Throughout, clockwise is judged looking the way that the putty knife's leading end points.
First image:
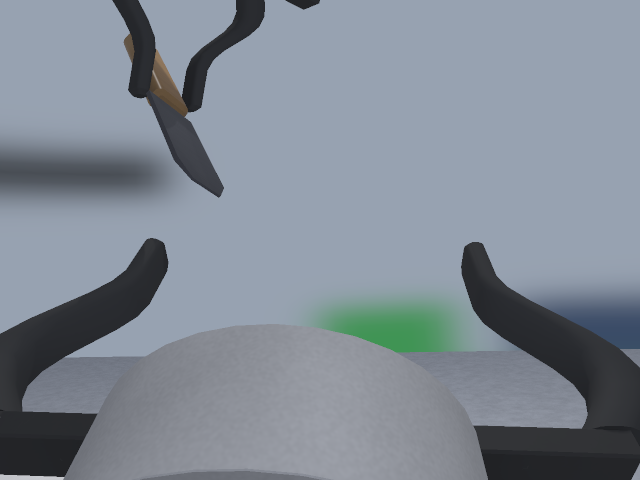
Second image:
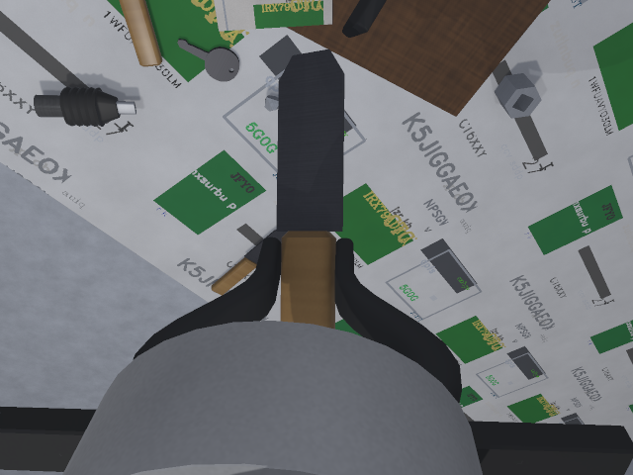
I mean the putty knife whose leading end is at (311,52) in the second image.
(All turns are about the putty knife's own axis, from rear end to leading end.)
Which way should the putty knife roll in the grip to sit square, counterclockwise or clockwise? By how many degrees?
clockwise, 22°
